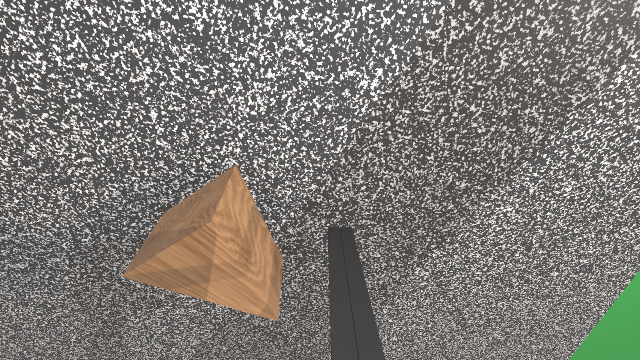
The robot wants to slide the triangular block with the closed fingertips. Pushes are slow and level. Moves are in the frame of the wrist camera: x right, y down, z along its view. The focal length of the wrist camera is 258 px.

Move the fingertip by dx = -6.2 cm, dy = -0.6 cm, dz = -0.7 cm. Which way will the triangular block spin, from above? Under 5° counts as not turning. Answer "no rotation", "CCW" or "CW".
CCW

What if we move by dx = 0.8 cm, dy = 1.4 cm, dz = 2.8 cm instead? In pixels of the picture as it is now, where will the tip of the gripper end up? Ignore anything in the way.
(350, 248)

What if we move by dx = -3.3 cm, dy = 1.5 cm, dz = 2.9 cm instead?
(270, 249)

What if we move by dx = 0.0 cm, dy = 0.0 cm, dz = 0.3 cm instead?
(338, 230)

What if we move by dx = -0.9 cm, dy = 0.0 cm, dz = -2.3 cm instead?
(315, 246)
